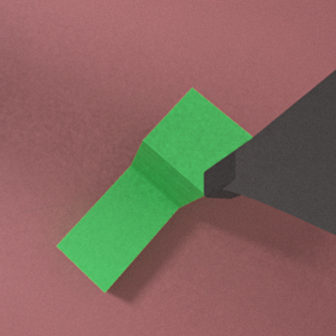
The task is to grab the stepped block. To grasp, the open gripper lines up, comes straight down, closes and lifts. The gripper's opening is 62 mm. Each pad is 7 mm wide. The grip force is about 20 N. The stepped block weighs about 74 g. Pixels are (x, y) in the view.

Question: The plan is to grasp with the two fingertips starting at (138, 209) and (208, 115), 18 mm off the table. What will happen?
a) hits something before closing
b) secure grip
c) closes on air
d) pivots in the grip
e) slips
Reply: b
